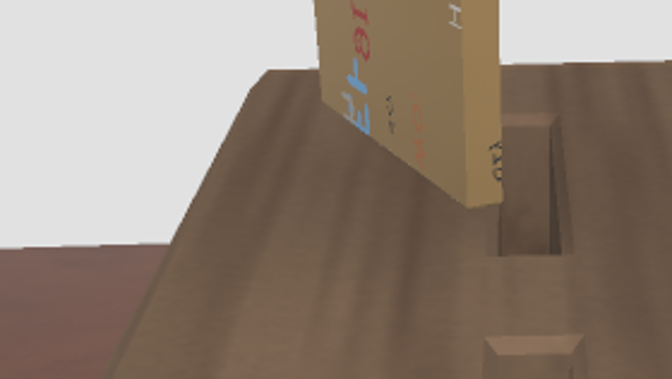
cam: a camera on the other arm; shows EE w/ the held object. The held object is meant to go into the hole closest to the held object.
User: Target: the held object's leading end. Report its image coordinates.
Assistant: x=403, y=149

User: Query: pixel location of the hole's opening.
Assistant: x=527, y=175

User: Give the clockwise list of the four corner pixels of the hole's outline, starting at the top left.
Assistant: x=499, y=116, x=550, y=115, x=562, y=250, x=498, y=251

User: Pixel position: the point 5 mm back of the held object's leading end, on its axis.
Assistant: x=398, y=64

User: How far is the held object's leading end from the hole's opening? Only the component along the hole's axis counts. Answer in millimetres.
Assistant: 2 mm

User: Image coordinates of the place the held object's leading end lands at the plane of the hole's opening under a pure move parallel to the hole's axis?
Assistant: x=405, y=176

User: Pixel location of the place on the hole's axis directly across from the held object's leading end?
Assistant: x=526, y=149

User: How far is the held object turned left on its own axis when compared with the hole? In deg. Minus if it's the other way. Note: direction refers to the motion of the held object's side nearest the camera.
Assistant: -25

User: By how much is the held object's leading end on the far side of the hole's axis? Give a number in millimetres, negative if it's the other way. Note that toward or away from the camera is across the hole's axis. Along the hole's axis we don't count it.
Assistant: +1

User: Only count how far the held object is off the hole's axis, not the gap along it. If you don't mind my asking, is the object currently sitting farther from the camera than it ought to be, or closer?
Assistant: farther
